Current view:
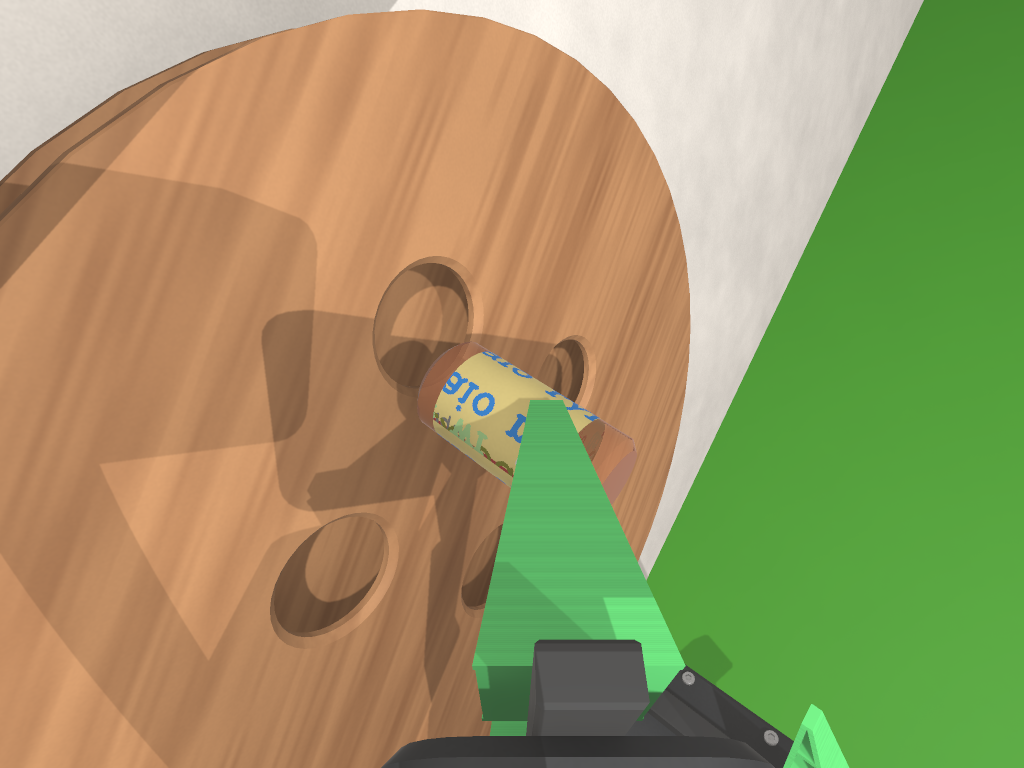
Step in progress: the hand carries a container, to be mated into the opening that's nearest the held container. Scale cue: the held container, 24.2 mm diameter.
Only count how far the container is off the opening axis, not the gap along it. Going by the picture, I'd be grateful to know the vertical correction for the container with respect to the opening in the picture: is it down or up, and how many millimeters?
Up, 11.4 mm
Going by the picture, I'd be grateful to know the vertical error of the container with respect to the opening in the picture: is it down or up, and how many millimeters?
Down, 11.4 mm
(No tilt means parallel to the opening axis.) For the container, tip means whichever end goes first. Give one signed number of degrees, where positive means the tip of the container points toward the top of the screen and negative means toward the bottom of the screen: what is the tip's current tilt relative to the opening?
11
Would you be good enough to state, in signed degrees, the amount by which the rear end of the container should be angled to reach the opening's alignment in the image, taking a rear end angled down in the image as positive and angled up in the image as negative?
-11°
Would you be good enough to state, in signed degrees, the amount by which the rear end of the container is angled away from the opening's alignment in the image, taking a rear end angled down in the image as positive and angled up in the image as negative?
+11°
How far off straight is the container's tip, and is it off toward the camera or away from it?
12°, toward the camera
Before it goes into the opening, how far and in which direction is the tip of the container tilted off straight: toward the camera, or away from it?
12° toward the camera
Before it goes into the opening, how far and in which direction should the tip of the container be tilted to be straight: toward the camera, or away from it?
12° away from the camera
